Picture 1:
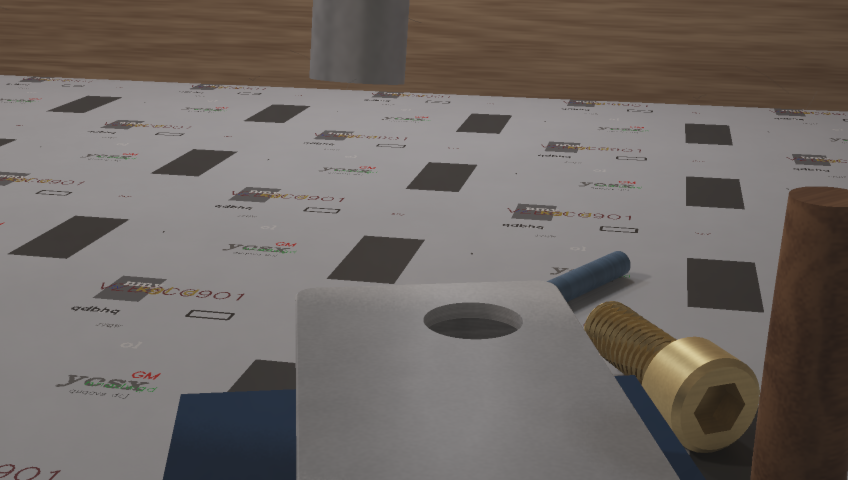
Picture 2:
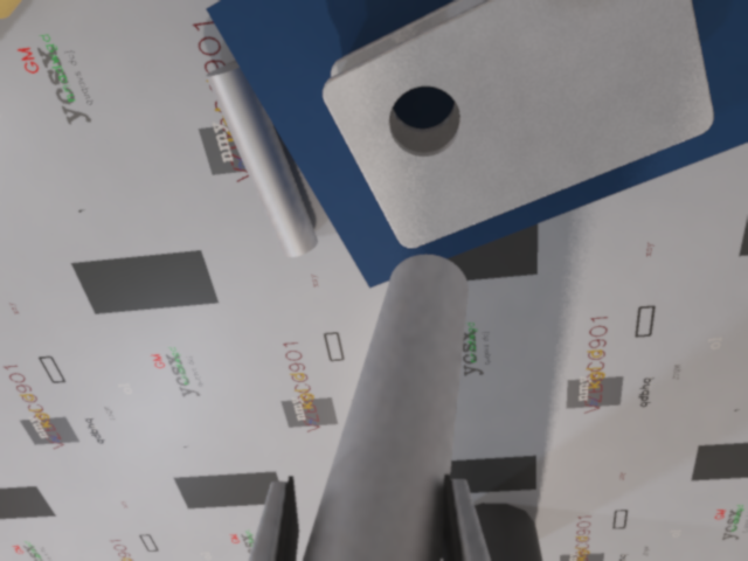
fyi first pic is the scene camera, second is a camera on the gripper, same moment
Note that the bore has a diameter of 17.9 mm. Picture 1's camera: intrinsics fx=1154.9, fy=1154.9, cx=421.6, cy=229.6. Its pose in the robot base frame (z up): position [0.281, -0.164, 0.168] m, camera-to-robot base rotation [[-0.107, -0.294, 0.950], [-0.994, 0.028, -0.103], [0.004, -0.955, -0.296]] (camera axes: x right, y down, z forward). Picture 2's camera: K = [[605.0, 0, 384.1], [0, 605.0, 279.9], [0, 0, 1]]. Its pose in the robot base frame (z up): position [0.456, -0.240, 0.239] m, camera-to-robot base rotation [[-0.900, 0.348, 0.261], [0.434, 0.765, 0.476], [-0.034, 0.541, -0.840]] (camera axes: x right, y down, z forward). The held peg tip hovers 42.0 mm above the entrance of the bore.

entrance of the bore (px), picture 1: (473, 320)
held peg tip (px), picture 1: (357, 80)
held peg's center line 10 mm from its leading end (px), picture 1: (360, 22)
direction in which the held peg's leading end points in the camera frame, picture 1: [-0.06, 0.98, 0.18]
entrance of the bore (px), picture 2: (424, 122)
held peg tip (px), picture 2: (428, 289)
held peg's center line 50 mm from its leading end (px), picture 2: (389, 479)
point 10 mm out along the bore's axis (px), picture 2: (425, 136)
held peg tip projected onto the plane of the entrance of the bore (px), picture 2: (424, 202)
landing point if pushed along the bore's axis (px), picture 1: (360, 306)
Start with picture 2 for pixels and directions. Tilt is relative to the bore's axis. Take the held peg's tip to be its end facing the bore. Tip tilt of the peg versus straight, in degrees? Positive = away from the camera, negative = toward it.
+1.6°
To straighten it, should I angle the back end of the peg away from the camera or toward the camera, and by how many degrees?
Away from the camera, 1.6 degrees
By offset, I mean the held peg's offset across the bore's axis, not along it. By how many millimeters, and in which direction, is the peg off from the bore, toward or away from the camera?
21.7 mm away from the camera
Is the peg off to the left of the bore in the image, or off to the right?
It's off to the left.
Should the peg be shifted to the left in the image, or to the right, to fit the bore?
It should be shifted to the right.
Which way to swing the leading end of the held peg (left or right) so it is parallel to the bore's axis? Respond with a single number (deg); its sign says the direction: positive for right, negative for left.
-7.7
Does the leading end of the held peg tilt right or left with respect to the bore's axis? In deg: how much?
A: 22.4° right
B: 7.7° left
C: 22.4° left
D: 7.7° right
D
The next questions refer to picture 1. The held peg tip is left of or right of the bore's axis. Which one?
left
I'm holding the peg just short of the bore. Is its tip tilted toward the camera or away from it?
Toward the camera.
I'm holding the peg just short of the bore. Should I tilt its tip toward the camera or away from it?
Away from the camera.
